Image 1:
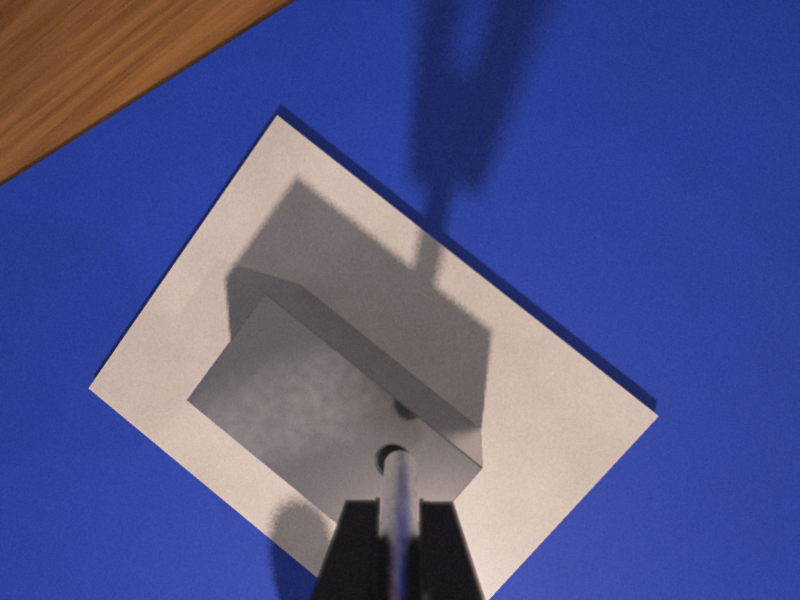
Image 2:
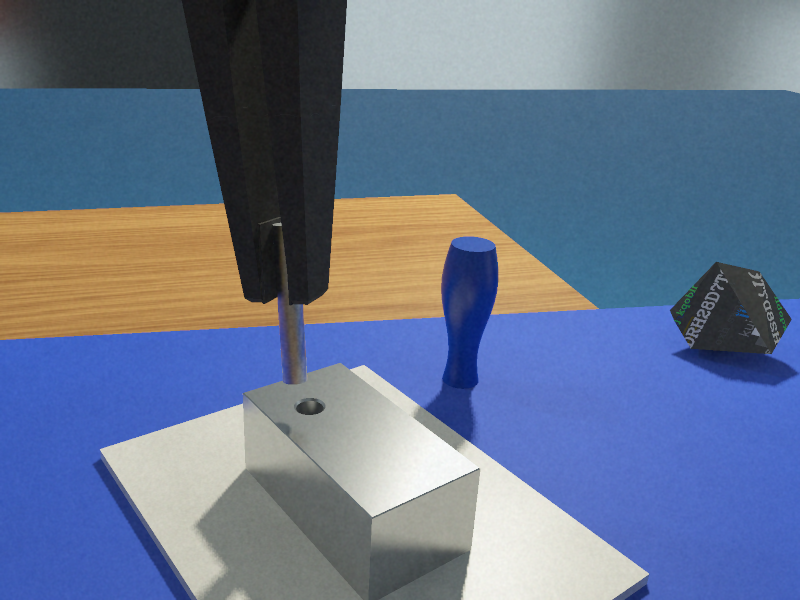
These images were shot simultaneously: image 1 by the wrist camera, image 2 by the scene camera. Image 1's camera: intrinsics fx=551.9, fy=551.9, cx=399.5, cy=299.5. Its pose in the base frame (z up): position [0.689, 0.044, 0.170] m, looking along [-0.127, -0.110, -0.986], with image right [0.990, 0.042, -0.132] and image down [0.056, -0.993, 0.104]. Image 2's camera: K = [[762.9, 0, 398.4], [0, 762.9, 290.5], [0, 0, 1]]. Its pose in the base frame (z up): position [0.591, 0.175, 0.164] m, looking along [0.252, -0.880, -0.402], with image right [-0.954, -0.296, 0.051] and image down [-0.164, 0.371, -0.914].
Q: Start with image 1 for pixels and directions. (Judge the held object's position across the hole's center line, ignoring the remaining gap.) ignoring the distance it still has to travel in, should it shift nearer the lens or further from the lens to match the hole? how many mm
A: further from the lens, 4.7 mm
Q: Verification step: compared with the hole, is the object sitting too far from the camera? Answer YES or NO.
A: NO
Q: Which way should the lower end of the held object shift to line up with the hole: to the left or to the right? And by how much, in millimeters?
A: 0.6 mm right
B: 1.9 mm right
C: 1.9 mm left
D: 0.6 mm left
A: C
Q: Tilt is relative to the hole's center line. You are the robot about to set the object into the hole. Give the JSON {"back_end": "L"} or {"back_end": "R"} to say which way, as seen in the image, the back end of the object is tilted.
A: {"back_end": "R"}
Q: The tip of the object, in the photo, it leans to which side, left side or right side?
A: left
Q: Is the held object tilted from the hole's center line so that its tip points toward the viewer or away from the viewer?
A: Toward
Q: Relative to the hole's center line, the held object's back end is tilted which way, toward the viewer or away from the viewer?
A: Away
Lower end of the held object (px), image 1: [400, 464]
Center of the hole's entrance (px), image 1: [392, 461]
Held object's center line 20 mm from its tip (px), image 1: [399, 518]
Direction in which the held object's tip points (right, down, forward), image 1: [0.01, -0.26, 0.97]
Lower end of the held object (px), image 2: [295, 380]
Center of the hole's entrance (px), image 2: [309, 406]
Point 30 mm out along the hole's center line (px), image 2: [310, 320]
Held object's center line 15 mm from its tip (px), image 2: [292, 332]
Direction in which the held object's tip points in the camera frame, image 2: [0.03, 0.97, 0.23]
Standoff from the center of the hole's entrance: 10.9 mm
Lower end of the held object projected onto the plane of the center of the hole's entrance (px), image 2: [295, 410]
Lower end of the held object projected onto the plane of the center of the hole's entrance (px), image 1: [405, 447]
